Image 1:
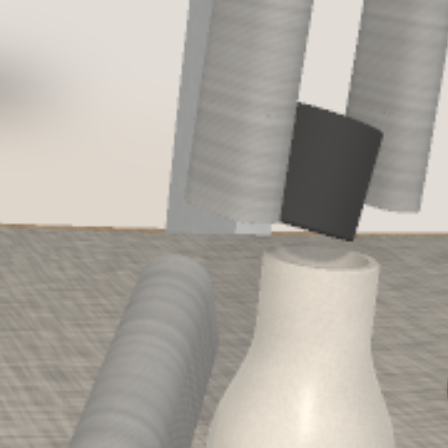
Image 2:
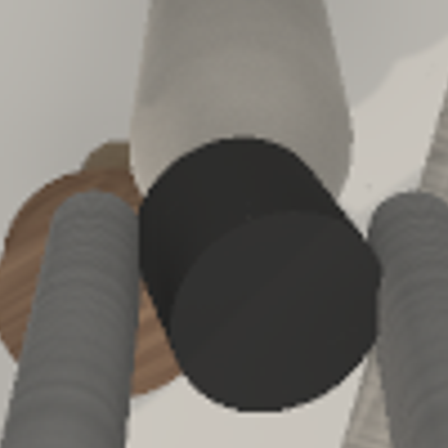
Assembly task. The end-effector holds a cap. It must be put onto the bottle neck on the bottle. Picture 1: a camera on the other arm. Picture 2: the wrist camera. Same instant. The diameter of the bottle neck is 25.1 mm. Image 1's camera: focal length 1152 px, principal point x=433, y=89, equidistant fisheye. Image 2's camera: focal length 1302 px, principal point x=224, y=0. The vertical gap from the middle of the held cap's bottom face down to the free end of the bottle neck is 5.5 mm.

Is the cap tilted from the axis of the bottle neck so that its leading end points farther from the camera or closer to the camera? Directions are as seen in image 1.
closer

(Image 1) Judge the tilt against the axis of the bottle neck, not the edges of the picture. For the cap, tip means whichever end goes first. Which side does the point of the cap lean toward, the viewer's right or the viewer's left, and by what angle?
The viewer's left, 10°

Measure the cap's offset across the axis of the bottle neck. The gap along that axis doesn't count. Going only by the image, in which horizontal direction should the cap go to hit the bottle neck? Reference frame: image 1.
Rightward

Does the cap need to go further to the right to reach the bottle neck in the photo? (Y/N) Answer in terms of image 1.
Y

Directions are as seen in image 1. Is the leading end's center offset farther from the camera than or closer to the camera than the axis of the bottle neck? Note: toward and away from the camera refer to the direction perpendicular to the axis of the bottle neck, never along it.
farther

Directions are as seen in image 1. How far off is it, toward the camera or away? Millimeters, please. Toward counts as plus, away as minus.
-4.6 mm
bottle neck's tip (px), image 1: x=321, y=256
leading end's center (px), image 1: x=287, y=223
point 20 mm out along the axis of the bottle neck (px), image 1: x=332, y=164
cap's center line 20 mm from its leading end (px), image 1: x=313, y=135
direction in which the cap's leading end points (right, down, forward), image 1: [-0.26, 0.95, -0.17]
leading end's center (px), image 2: x=230, y=228
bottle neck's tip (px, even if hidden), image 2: x=244, y=264
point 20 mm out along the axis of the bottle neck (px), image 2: x=246, y=337
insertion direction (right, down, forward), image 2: [0.00, -0.32, 0.95]
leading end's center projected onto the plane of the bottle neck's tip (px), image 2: x=230, y=211
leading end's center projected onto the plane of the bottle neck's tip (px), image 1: x=285, y=248
